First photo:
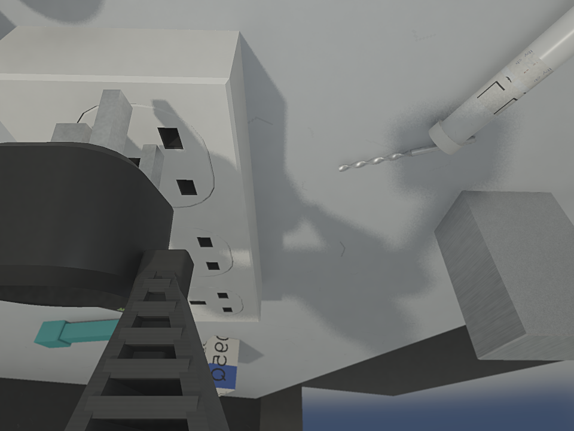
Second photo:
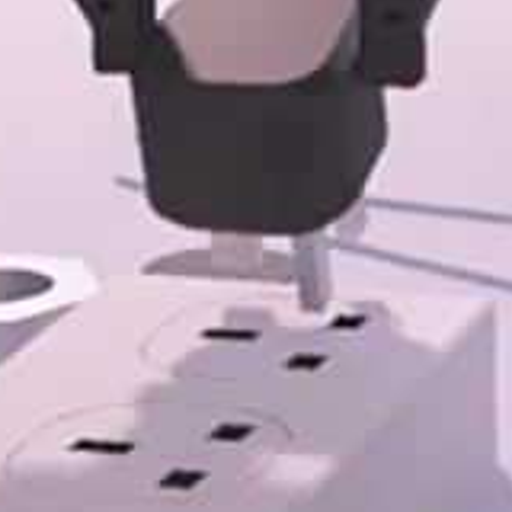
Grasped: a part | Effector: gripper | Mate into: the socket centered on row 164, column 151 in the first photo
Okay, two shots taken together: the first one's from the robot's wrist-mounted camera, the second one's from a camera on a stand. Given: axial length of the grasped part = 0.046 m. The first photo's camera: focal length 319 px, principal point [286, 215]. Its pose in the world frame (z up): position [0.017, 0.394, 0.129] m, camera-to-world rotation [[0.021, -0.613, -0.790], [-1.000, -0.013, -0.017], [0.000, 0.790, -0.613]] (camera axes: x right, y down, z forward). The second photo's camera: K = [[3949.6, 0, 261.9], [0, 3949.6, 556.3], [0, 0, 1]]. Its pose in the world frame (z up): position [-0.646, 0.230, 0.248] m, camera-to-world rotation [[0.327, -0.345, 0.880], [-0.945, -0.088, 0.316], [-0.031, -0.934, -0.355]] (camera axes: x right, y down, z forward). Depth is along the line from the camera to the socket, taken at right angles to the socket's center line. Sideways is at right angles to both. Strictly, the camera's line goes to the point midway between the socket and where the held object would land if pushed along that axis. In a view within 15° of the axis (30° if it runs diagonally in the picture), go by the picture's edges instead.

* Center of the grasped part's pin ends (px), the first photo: [103, 126]
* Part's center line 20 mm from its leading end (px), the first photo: [87, 192]
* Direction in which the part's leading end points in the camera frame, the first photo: [0.00, -0.93, 0.37]
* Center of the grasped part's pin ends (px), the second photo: [281, 266]
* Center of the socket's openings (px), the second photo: [272, 337]
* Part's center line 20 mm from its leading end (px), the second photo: [268, 164]
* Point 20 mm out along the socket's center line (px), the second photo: [268, 221]
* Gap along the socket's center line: 6.2 mm
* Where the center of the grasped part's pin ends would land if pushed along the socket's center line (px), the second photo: [282, 301]
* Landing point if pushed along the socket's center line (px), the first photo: [111, 112]
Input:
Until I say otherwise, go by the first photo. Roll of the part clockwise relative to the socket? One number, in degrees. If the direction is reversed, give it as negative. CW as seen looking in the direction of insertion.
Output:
-1
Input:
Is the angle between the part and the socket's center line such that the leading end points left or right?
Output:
Left
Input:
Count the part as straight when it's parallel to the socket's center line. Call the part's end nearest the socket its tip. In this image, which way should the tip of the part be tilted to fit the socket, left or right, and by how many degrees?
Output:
Right, 10 degrees
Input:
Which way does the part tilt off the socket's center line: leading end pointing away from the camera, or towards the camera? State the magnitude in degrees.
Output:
13 degrees towards
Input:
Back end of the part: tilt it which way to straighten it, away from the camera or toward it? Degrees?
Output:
Toward the camera, 13°
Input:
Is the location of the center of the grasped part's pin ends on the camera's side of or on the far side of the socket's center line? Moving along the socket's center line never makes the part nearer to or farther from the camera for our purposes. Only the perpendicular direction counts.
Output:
Camera's side
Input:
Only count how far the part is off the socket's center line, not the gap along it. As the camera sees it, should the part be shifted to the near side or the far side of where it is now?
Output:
the far side
